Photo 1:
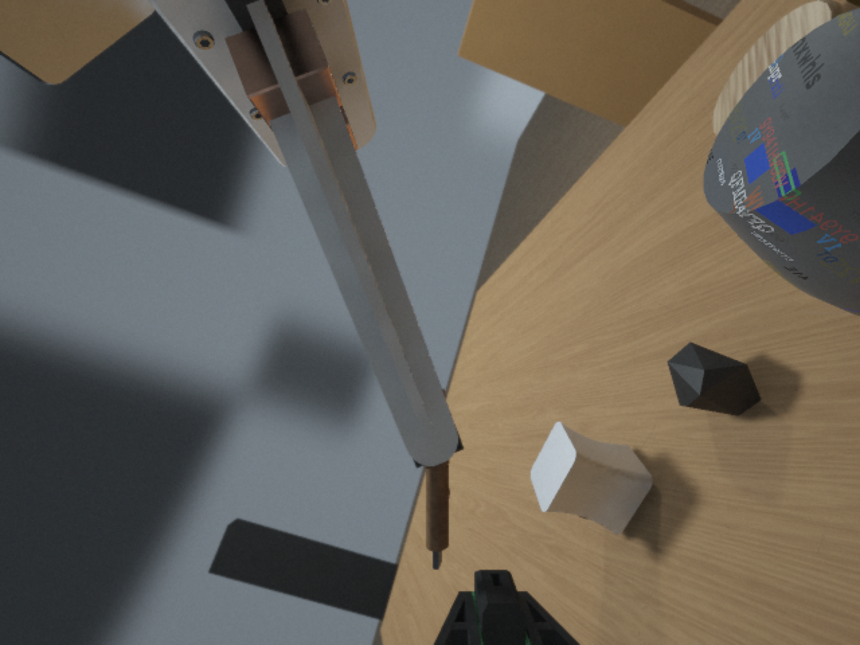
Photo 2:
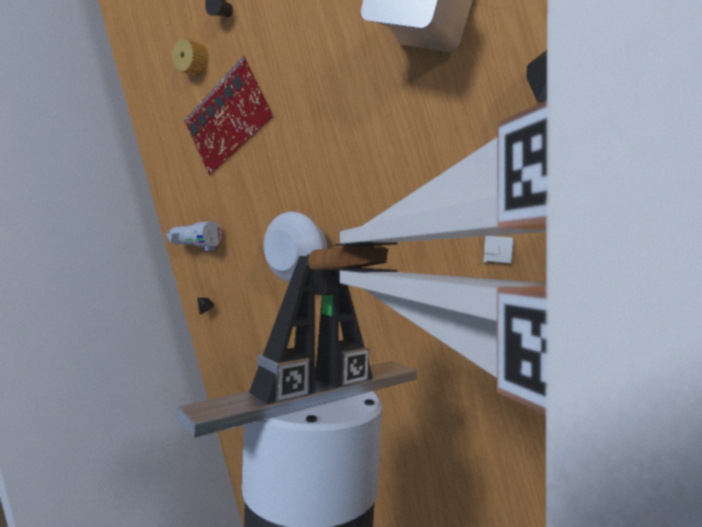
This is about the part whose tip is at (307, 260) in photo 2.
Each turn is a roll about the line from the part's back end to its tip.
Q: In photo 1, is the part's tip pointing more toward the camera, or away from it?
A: Away
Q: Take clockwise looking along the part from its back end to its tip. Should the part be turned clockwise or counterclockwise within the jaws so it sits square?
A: Counterclockwise
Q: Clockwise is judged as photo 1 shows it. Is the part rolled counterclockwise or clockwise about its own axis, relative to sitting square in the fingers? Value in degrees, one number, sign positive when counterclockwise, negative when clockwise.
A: -12.8
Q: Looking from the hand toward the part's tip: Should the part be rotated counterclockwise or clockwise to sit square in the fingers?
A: Counterclockwise
